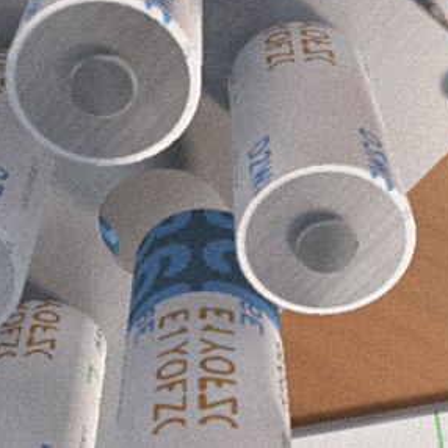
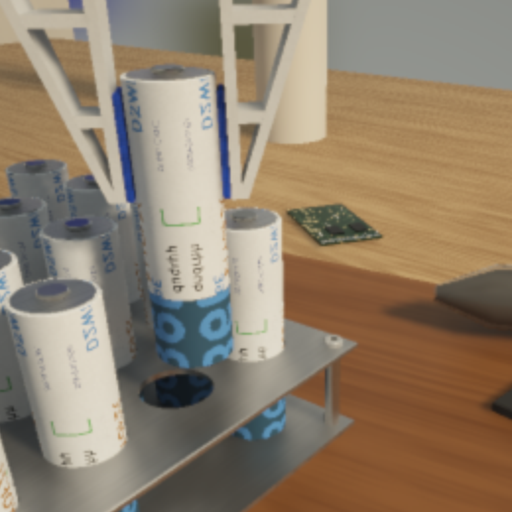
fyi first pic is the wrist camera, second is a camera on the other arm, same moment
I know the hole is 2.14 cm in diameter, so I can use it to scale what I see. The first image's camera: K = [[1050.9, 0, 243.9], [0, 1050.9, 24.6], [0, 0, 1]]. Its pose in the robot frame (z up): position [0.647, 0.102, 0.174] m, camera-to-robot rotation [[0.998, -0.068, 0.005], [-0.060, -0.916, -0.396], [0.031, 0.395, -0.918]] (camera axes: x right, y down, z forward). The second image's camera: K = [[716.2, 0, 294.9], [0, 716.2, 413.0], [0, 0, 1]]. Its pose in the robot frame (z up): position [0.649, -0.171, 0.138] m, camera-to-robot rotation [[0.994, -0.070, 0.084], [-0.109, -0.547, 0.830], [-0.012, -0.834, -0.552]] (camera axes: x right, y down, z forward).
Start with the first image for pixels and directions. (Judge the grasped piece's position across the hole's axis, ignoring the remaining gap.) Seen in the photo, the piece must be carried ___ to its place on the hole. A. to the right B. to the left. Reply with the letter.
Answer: B
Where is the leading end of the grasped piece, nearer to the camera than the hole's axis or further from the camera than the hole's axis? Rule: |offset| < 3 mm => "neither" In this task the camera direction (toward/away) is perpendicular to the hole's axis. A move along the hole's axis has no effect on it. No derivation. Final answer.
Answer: neither
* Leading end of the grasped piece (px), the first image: (204, 266)
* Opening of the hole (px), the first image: (164, 226)
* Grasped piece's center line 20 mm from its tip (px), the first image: (203, 357)
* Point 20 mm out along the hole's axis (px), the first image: (158, 306)
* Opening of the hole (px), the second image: (176, 388)
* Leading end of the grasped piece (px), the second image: (195, 349)
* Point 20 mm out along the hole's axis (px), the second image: (168, 324)
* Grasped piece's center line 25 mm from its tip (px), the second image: (187, 264)
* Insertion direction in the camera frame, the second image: [0.01, 0.83, 0.55]
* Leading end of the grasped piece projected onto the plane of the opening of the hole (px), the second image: (199, 386)
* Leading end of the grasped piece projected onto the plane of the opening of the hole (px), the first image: (204, 222)
